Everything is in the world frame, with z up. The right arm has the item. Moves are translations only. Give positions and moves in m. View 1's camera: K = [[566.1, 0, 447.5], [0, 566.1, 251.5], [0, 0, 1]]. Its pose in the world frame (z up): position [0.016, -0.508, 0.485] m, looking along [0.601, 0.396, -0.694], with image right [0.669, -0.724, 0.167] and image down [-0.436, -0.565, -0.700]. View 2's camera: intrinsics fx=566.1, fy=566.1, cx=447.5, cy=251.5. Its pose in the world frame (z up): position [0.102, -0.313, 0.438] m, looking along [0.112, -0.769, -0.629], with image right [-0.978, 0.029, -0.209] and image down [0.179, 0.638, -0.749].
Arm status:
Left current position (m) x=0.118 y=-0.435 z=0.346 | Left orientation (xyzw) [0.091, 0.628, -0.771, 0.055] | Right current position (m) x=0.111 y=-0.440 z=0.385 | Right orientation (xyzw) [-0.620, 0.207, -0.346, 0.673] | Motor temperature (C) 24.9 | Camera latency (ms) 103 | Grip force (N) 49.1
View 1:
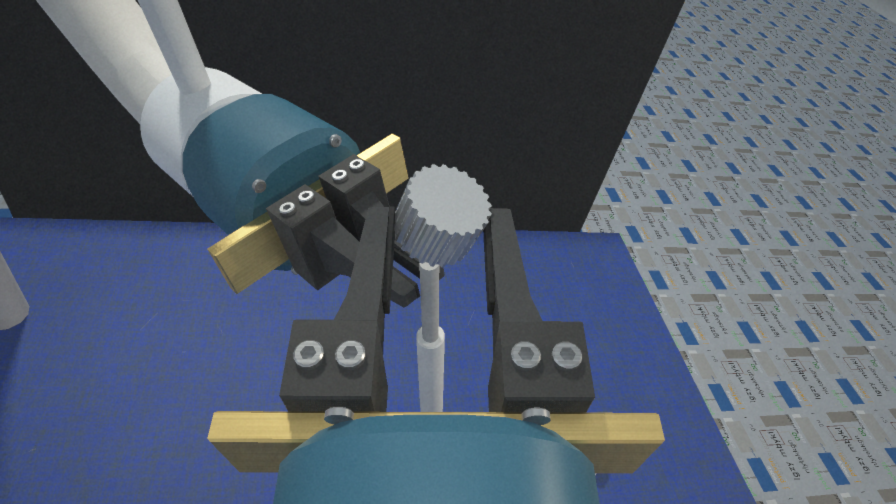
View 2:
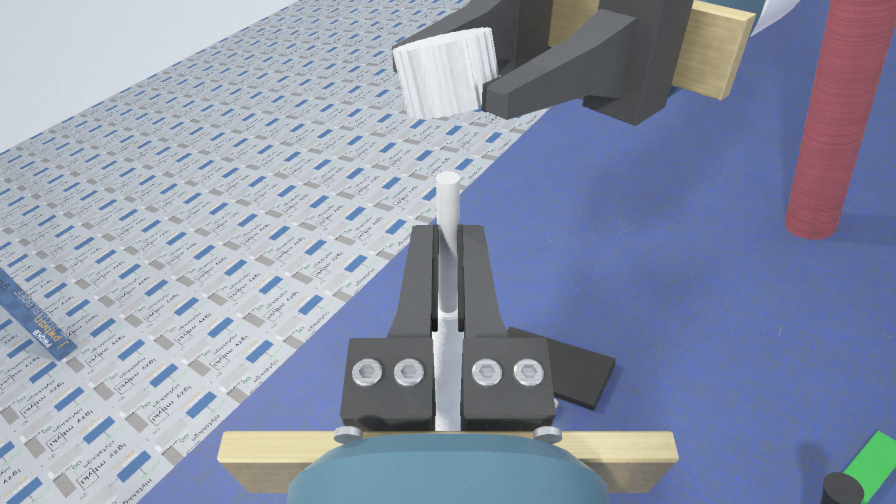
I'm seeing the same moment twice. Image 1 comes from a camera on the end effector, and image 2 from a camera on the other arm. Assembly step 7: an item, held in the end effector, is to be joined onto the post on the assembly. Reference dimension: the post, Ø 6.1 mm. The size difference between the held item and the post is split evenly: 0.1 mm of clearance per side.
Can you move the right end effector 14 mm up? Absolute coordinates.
x=0.111 y=-0.440 z=0.399

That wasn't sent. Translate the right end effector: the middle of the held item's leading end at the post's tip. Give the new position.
x=0.117 y=-0.437 z=0.367

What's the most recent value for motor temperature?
24.9 C
